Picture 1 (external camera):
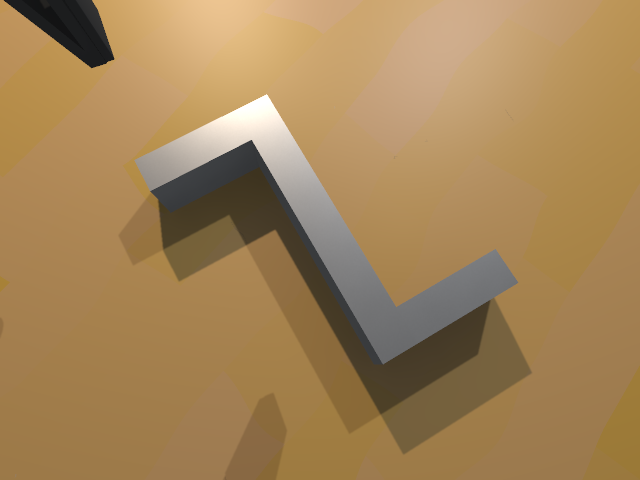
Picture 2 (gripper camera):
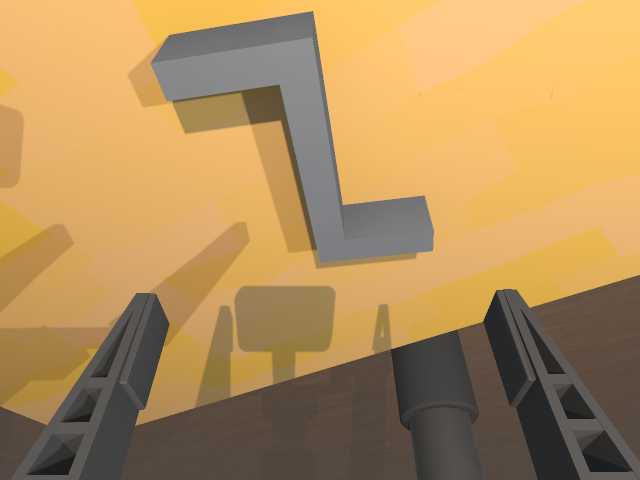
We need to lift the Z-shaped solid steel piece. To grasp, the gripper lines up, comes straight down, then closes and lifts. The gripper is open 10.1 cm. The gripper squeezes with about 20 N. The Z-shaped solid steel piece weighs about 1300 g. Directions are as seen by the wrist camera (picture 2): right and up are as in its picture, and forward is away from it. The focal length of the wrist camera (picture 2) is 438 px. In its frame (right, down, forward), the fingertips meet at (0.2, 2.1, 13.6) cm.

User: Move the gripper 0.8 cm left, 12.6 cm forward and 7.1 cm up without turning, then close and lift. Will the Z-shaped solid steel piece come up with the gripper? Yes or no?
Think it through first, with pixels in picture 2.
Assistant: Open fingertips: (224, 156) and (393, 154)
Their height above the table: 1.0 cm
Way in: clear.
The fingers overlap it by 2.4 cm from their tips.
Width at the pads: 2.0 cm
Once gripped, the pads press on it about 5° from head-on.
Weight: about 1300 g
Center of mass: (317, 156), 0.4 cm horizontally from the middle of where it's gripped
The pads can hold that.
Answer: Yes
